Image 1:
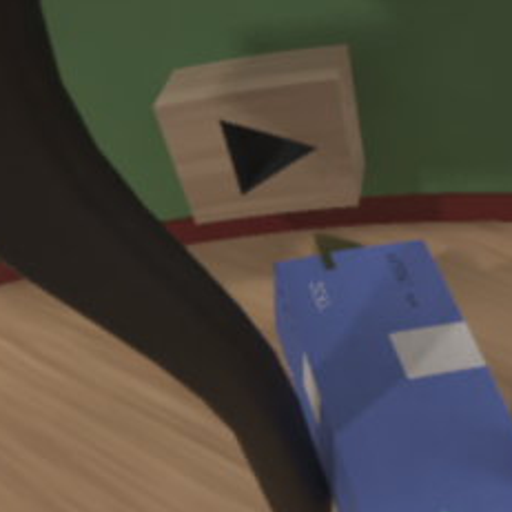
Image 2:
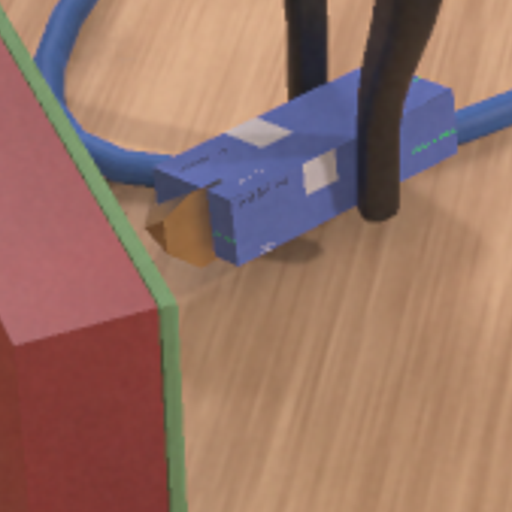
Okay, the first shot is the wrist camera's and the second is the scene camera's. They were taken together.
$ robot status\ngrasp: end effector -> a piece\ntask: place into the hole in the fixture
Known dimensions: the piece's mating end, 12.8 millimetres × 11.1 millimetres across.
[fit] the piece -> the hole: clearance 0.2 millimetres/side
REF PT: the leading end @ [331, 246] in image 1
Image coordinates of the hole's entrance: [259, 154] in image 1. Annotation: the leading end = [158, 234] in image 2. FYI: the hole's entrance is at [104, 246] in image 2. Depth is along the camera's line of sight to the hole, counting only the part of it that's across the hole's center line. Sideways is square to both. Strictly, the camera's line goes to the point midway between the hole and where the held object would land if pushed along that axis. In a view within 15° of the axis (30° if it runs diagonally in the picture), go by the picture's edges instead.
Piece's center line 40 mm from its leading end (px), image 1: [434, 497]
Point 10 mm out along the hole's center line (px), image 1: [244, 198]
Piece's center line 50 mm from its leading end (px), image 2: [395, 116]
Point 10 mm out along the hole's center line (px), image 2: [169, 229]
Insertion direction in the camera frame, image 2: [-0.92, 0.24, -0.32]
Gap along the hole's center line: 11.5 mm
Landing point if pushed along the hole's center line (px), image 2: [85, 253]
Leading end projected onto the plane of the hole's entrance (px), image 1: [341, 194]
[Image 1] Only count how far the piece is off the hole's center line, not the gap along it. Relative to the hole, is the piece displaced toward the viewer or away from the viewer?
Away from the viewer
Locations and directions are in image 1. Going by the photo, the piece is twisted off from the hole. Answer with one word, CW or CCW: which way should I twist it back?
CCW
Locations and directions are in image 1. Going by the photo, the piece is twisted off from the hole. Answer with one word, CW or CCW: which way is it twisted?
CW
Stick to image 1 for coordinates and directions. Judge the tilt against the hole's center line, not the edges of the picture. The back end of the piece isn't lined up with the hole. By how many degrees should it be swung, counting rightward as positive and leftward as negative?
-21°
